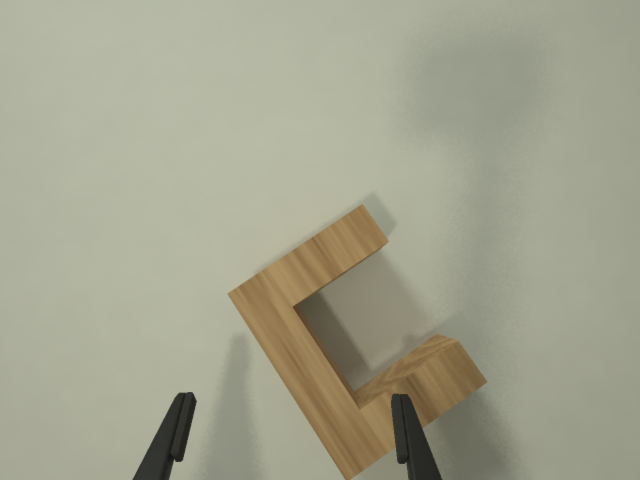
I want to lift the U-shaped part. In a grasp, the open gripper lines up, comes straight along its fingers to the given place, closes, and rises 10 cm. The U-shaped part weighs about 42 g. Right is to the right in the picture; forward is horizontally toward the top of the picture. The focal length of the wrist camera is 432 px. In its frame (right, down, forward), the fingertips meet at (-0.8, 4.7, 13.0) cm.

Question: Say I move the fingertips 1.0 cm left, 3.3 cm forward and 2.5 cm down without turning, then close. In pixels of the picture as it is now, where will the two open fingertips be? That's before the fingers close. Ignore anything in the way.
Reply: (191, 288) and (351, 289)

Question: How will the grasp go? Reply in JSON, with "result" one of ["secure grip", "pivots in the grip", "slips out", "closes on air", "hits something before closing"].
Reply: {"result": "secure grip"}

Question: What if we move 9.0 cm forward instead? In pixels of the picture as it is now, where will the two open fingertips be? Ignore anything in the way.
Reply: (205, 112) and (385, 112)

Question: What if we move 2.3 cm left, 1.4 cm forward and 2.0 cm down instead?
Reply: (150, 341) and (317, 342)
